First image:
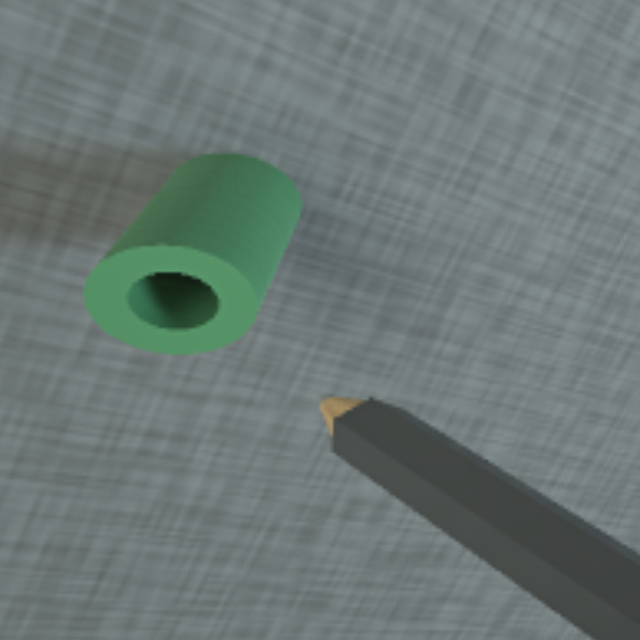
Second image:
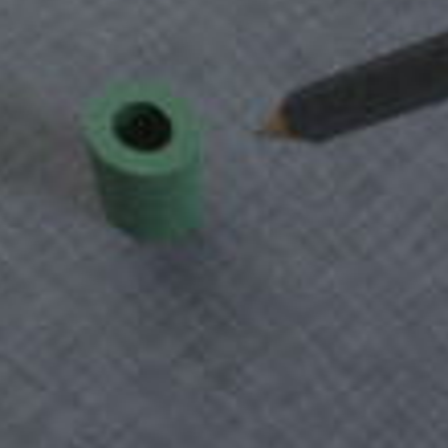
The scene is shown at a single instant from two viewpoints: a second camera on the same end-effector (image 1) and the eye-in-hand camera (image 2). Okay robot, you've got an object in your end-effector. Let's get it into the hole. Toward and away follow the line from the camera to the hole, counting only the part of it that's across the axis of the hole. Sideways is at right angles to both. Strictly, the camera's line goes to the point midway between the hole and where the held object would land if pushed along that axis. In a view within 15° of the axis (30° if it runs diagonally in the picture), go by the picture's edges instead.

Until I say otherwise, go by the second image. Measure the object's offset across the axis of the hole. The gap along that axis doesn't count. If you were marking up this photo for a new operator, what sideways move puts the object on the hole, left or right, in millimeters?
Left, 14.9 mm
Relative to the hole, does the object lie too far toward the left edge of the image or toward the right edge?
It lies too far toward the right edge.
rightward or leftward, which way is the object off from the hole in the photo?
rightward
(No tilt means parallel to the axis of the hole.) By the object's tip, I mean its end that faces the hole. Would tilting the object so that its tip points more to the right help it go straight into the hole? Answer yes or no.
yes
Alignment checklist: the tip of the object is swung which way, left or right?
left
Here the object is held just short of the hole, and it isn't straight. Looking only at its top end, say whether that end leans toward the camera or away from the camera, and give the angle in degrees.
Toward the camera, 3°
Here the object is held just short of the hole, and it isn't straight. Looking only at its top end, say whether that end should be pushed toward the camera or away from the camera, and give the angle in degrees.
Away from the camera, 3°
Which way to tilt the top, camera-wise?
Away from the camera.
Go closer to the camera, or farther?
Farther.
